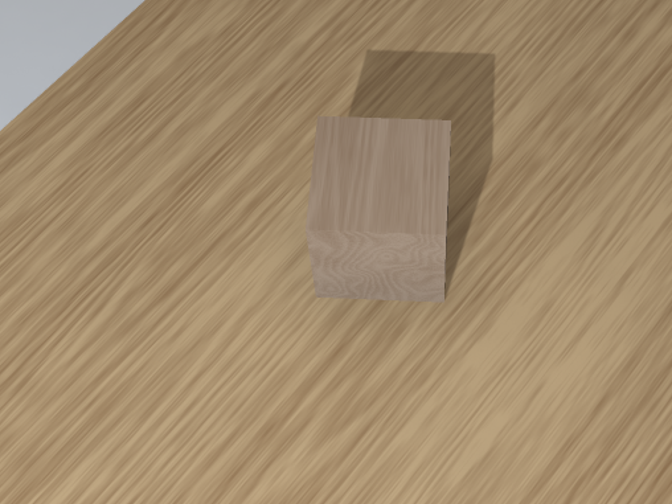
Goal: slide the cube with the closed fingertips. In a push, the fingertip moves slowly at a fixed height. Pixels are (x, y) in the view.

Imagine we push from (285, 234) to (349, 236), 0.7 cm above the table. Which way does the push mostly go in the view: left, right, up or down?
right

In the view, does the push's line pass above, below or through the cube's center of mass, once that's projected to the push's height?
Through it

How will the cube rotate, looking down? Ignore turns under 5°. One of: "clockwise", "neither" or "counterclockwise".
neither
